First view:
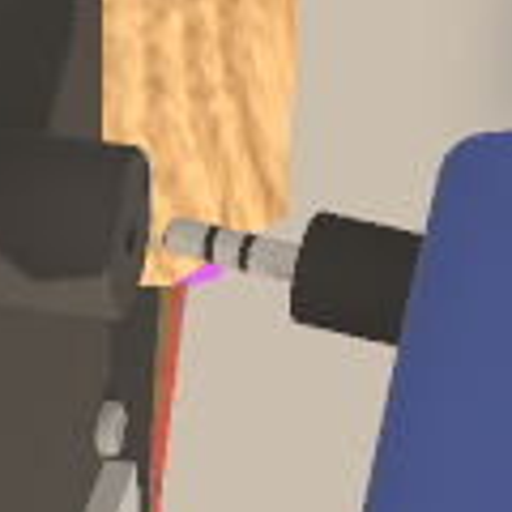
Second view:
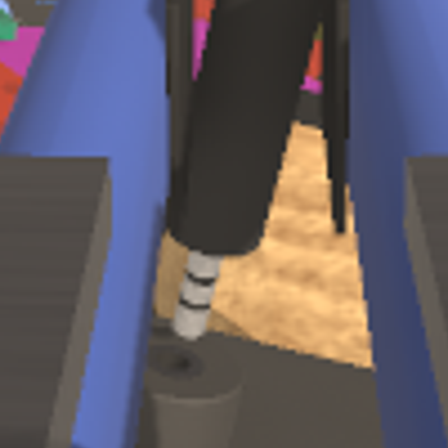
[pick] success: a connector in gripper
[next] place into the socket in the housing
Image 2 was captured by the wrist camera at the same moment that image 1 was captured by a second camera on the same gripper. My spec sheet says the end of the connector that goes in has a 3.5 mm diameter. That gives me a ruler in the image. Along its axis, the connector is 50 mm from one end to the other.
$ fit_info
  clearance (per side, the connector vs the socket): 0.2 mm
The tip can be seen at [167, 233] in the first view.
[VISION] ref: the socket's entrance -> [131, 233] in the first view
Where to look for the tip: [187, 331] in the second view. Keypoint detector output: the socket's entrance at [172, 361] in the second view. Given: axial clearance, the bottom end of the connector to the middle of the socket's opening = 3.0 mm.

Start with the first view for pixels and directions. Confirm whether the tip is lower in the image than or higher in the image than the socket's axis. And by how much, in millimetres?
0 mm

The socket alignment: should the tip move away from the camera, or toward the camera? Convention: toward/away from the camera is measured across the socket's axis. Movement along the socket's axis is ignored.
toward

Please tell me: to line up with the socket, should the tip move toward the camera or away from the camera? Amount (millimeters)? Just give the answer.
2 mm toward

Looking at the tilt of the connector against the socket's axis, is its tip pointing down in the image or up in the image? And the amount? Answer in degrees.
6° up

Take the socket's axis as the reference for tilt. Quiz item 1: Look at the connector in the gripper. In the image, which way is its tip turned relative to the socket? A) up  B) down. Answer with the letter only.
A

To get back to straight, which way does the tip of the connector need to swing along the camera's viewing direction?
Toward the camera

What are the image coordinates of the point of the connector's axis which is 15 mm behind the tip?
[319, 269]

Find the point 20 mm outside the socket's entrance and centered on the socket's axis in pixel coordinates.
[343, 260]

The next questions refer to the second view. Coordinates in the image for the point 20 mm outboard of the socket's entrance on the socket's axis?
[211, 198]

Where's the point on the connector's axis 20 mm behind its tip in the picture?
[224, 181]

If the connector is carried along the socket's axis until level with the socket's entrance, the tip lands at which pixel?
[181, 354]

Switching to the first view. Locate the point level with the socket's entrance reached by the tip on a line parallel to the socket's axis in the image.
[136, 229]

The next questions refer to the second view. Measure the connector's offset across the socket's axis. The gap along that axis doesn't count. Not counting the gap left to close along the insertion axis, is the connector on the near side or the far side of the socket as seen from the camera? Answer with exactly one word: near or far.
far

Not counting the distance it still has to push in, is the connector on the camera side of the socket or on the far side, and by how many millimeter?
On the far side, 2 mm.
